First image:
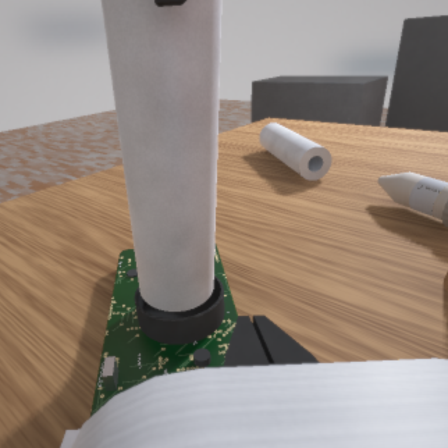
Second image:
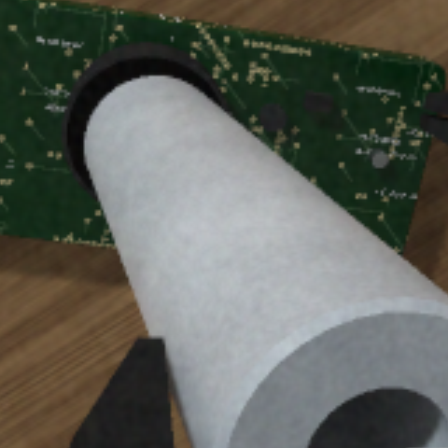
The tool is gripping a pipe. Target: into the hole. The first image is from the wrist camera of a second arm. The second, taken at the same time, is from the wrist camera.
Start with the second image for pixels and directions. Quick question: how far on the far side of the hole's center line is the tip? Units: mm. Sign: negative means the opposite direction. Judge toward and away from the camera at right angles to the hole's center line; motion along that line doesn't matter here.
+1.2
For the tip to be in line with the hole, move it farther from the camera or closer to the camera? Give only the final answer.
Closer
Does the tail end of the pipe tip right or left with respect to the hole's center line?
Right
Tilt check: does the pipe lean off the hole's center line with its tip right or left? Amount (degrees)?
8° left
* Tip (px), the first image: (176,284)
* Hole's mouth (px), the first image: (179,290)
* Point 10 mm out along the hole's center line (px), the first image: (177,273)
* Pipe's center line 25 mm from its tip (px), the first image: (174,242)
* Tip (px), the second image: (154,145)
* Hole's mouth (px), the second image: (147,136)
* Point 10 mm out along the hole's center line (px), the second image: (148,147)
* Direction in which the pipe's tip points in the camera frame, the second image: [-0.21, -0.27, 0.94]
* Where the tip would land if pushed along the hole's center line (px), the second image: (154,140)
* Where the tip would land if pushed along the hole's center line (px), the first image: (177,293)
